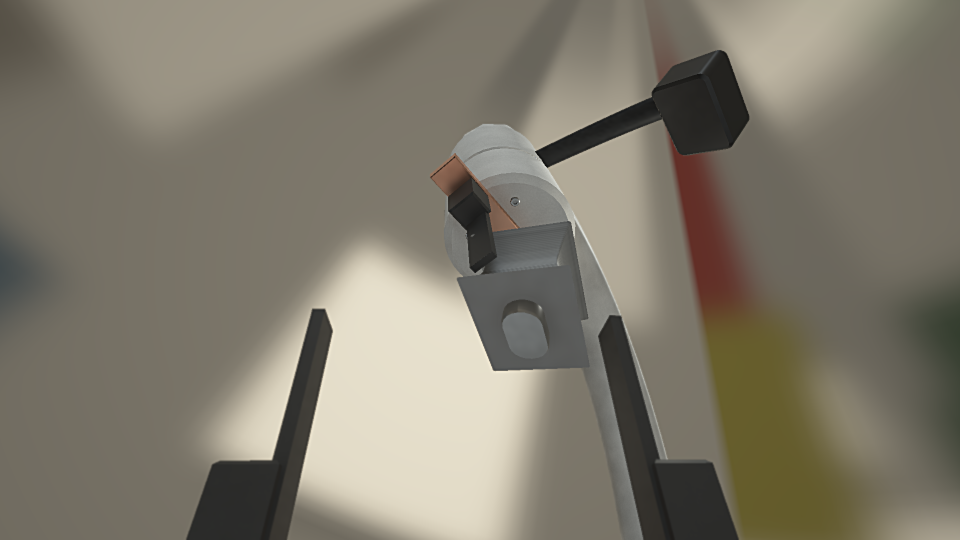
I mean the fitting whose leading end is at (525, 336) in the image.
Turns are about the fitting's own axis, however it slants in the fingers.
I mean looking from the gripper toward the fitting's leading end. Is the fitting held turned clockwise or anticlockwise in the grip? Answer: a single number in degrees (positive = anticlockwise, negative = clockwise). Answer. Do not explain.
23
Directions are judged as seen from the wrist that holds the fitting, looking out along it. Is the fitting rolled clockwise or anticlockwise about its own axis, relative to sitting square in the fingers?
anticlockwise
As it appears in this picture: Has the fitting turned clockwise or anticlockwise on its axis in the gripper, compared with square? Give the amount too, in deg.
clockwise, 23 deg
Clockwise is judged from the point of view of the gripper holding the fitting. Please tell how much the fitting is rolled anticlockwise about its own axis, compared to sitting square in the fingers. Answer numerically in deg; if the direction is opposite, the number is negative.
23
